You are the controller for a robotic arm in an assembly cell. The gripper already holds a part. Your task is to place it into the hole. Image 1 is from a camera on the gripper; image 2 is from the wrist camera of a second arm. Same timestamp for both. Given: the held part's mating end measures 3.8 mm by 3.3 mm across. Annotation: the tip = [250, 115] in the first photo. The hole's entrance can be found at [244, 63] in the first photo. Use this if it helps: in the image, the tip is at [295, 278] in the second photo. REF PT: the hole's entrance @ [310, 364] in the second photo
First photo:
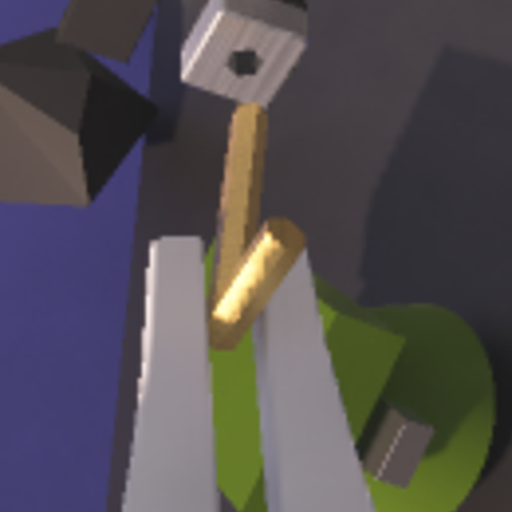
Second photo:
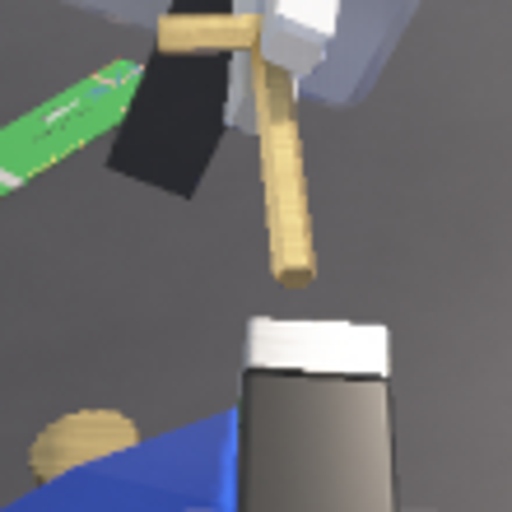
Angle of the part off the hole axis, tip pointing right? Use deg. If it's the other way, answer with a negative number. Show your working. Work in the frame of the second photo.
Tip at [295, 278]
20 mm back along its center line: [277, 118]
If it were straight, that would be at [295, 139]
The difference has a component of 18.1 px left
At about 10.07 px/mm, that's 18.1 / 10.07 = 1.8 mm
Its rear end leans asin(1.8 / 20) = 5° that way, so its tip points right
Final answer: 5

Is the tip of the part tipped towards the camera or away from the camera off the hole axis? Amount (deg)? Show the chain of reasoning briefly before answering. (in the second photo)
Tip at [295, 278]
20 mm back along its center line: [277, 118]
If it were straight, that would be at [295, 139]
The difference has a component of 23.4 px towards the camera
At about 7.91 px/mm, that's 23.4 / 7.91 = 3.0 mm
Its rear end leans asin(3.0 / 20) = 9° that way, so its tip points away from the camera
Final answer: 9 degrees away

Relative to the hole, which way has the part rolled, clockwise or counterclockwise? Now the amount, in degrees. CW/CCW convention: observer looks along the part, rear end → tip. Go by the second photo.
Hard to tell from this view: somewhere between 11 degrees clockwise and 18 degrees counterclockwise. A closer look or another angle would help.

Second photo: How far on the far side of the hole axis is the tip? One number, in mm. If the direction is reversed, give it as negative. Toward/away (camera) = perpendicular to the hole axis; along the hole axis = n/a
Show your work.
The second photo: tip at [295, 278], hole at [310, 364]
The first photo: tip at [250, 115], hole at [244, 63]
Let g be the gap along the axis, d the offset away from the second photo's camera, and s the offset to the right in the second photo
s ≈ -1.4 mm
In the second photo it looks 7.8 mm out along the axis: 0.74 g - 0.67 d - 0.01 s = 7.8
In the first photo it looks 5.7 mm out along the axis: 0.64 g + 0.4 d + 0.65 s = 5.7
Solving: g = 10.4 mm, d = -0.1 mm
Final answer: -0.1
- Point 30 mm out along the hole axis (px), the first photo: [249, 262]
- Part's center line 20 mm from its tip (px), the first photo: [236, 232]
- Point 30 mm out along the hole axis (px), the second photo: [309, 143]
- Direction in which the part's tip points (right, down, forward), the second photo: [0.03, 0.81, -0.58]
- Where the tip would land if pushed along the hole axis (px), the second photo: [294, 363]
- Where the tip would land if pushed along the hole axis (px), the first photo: [248, 54]
